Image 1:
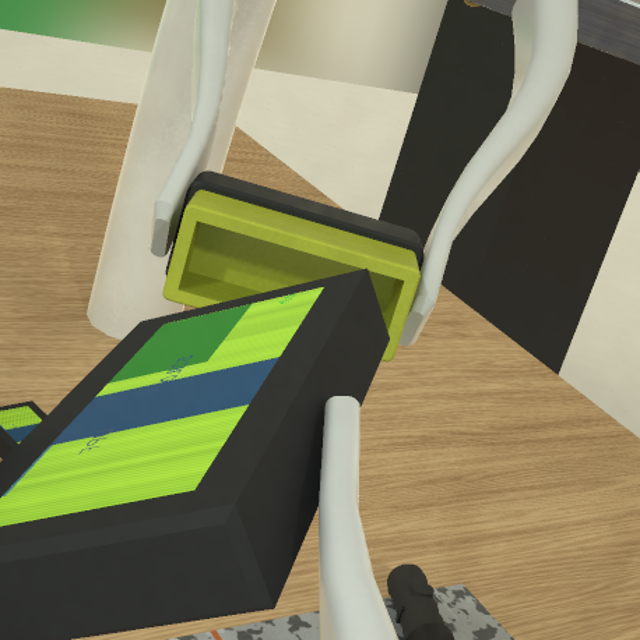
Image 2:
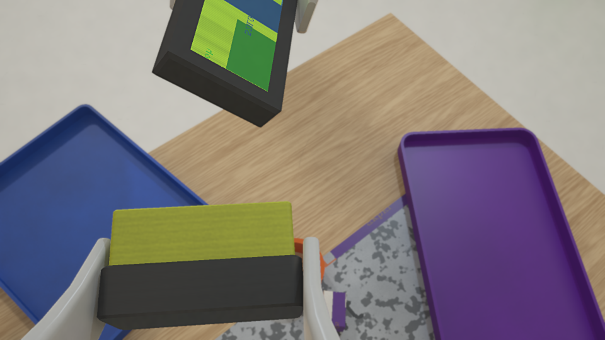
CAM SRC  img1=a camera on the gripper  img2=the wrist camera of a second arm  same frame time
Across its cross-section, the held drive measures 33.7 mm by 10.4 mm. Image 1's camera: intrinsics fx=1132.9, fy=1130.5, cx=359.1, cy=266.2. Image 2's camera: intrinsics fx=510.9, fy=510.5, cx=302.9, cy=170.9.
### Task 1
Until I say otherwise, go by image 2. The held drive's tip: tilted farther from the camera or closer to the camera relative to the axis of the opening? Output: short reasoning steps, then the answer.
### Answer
Tip at [217, 95]
30 mm back along its center line: [236, 17]
If it were straight, that would be at [217, 6]
The difference has a component of 8.1 px farther from the camera
At about 2.36 px/mm, that's 8.1 / 2.36 = 3.4 mm
Its tail end leans asin(3.4 / 30) = 7° that way, so its tip points closer to the camera
Answer: Closer
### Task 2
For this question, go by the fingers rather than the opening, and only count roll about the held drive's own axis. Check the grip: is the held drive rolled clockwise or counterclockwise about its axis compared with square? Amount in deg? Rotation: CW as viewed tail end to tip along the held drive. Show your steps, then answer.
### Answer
Across its tip, its midline runs from [162, 67] to [267, 121]
Square in the fingers, that would run from [157, 78] to [275, 111]
So it's rolled about 18° counterclockwise
Answer: 18° counterclockwise
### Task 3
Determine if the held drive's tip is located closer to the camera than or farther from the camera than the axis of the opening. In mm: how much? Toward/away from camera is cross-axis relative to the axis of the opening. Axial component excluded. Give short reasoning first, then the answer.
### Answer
Image 2: tip at [217, 95], opening at [207, 216]
Image 1: tip at [264, 327], opening at [291, 285]
Let g be the gap along the axis, d the offset away from image 2's camera, and s the offset to the right in image 2
s ≈ 2.7 mm
In image 2 it looks 31.9 mm out along the axis: 0.94 g - 0.33 d = 31.9
In image 1 it looks 6.3 mm out along the axis: 0.28 g + 0.96 d - 0.01 s = 6.3
Solving: g = 32.9 mm, d = -3.0 mm
Answer: 3.0 mm closer
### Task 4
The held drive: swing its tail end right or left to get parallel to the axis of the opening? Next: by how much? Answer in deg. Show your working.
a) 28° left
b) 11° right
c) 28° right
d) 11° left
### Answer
Tip at [217, 95]
30 mm back along its center line: [236, 17]
If it were straight, that would be at [217, 6]
The difference has a component of 19.2 px right
At about 3.47 px/mm, that's 19.2 / 3.47 = 5.5 mm
Its tail end leans asin(5.5 / 30) = 11° that way, so its tip points left
Answer: d
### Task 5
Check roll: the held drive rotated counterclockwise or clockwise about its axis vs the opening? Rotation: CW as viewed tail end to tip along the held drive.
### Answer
Counterclockwise
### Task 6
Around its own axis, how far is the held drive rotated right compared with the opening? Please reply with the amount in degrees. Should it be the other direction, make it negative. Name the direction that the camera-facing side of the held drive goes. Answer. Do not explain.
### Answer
34
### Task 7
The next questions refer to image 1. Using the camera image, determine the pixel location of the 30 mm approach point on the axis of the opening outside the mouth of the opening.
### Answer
[281, 343]
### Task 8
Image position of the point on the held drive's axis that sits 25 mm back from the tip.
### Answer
[207, 407]
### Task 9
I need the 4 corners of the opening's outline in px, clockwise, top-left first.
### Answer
[196, 220], [404, 280], [382, 347], [177, 289]
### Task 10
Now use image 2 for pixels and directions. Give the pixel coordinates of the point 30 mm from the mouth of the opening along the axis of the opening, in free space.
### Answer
[207, 110]
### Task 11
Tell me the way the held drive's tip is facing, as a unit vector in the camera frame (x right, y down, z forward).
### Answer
[-0.09, 0.84, -0.53]
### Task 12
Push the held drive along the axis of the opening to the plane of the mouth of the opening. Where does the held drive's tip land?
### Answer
[218, 212]
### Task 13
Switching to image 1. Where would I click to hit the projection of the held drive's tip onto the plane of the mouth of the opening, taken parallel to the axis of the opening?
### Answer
[278, 265]
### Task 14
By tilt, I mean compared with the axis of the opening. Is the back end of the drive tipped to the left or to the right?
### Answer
left
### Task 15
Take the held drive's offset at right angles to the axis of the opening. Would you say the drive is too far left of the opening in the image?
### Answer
Yes
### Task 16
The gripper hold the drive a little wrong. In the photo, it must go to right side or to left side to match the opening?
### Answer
Right side
